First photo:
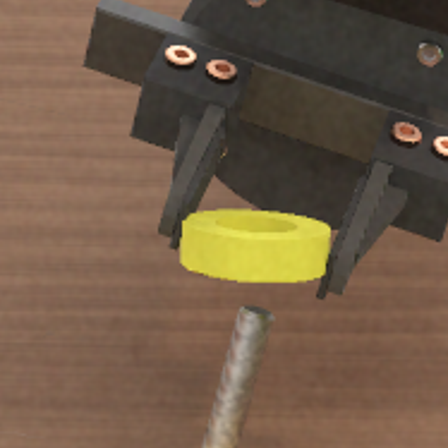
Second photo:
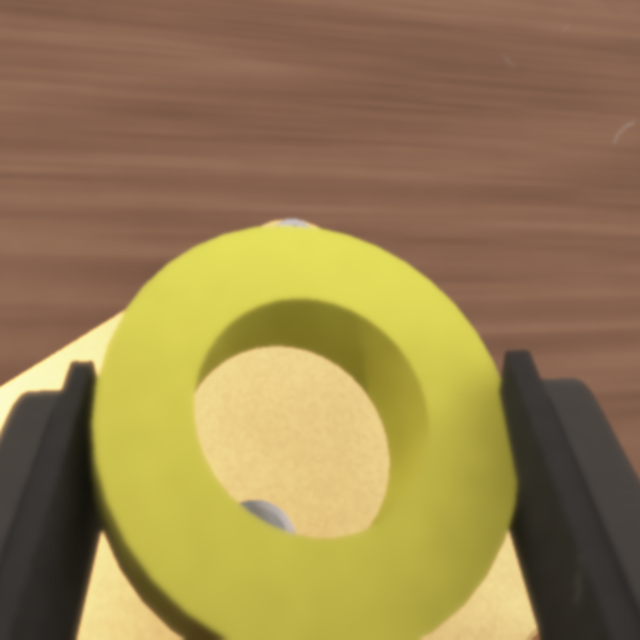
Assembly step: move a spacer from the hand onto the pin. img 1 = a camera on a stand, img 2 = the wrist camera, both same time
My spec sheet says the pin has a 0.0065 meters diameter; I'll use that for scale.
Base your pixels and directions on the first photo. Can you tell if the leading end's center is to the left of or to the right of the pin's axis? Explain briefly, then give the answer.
Leading end at (253, 267), pin at (257, 310)
Gap along the axis ≈ 8.4 mm
Pushed straight on, it lands at (241, 311)
Its miss has a component of 15.0 px to the left
Scale that way ≈ 5.66 px/mm
Offset = 15.0 / 5.66 = 2.7 mm
Final answer: Left

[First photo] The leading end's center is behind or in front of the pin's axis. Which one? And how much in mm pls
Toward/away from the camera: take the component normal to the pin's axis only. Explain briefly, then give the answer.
Leading end at (253, 267), pin at (257, 310)
Gap along the axis ≈ 8.4 mm
Pushed straight on, it lands at (241, 311)
Its miss has a component of 5.7 px toward the viewer
Scale that way ≈ 1.4 px/mm
Offset = 5.7 / 1.4 = 4.1 mm
Final answer: In front, 4.1 mm

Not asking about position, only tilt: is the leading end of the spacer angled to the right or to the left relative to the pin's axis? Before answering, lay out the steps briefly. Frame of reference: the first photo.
Leading end at (253, 267)
10 mm back along its center line: (257, 210)
If it were straight, that would be at (268, 213)
The difference has a component of 11.4 px to the left
At about 5.74 px/mm, that's 11.4 / 5.74 = 2.0 mm
Its back end leans asin(2.0 / 10) = 12° that way, so its leading end points to the right
Final answer: Right

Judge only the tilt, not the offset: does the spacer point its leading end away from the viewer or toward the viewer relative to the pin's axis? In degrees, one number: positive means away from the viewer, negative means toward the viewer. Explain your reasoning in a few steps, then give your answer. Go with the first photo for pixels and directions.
If it were straight, the spacer would be seen about 77° from end-on
It's seen about 78° from end-on
Its back end leans 78 - 77 = 1° away from the viewer, so its leading end points toward the viewer
Final answer: -1
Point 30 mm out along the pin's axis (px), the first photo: (301, 149)
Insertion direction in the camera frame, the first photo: [-0.26, 0.92, 0.30]
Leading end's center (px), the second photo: (286, 446)
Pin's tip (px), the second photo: (253, 543)
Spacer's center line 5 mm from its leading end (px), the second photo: (304, 421)
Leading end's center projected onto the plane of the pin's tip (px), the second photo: (284, 482)

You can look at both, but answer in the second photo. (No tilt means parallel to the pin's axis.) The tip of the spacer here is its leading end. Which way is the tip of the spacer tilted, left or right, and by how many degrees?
Left, 12 degrees

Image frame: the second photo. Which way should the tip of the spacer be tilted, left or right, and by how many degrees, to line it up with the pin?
Right, 12 degrees
